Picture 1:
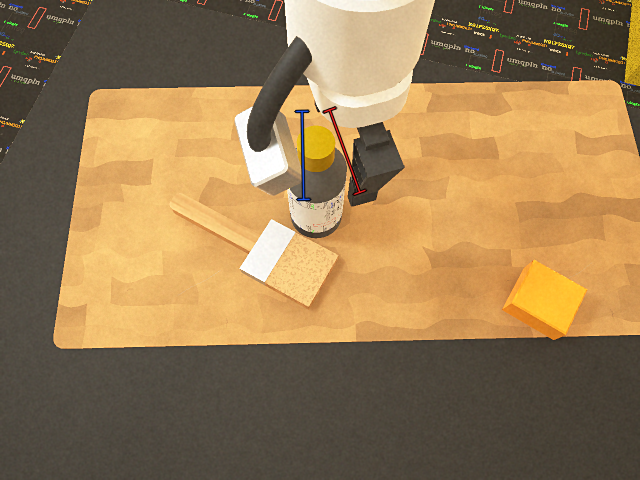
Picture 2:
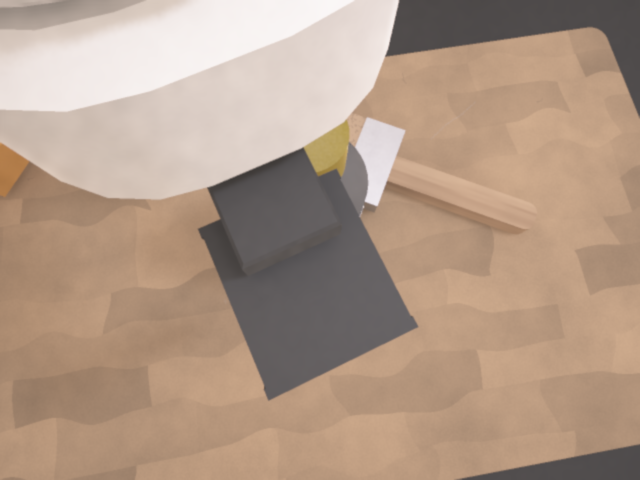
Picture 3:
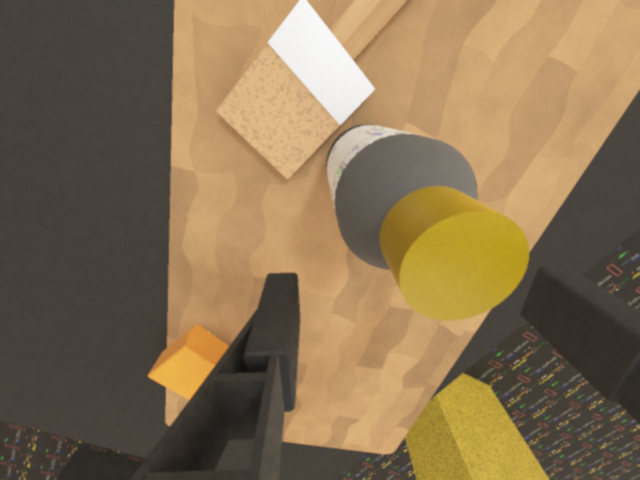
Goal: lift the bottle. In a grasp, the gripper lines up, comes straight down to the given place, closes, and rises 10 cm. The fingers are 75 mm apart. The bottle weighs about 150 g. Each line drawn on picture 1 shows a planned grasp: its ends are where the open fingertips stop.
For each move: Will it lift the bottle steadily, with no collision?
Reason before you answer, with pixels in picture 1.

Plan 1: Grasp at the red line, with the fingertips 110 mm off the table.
Open fingertips: (329, 110) and (359, 192)
Way in: clear.
The fingers overlap it by 19 mm from their tips.
They meet a corner or a slope.
That's too steep for friction to hold.
Answer: No.
